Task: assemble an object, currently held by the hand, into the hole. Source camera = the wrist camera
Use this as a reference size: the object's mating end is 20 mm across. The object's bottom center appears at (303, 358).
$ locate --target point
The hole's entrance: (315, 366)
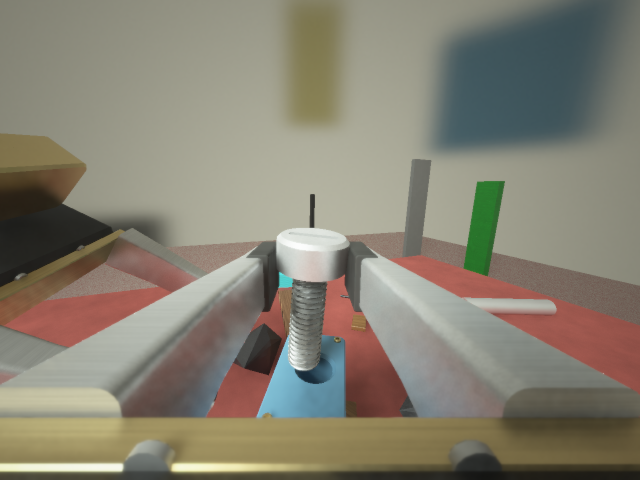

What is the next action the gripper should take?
Swing the object's top 3° left and 4° farther from the camera, pivoting on its bottom. Move the object 7.0 mm right and 3.1 mm closer to the camera. Then push it straight in.
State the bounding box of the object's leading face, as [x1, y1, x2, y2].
[289, 347, 318, 370]
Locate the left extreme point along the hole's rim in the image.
(297, 366)
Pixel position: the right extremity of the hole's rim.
(332, 366)
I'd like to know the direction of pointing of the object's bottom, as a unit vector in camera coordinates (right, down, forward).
[-0.08, 0.96, 0.26]
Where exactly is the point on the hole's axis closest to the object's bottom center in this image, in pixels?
(315, 362)
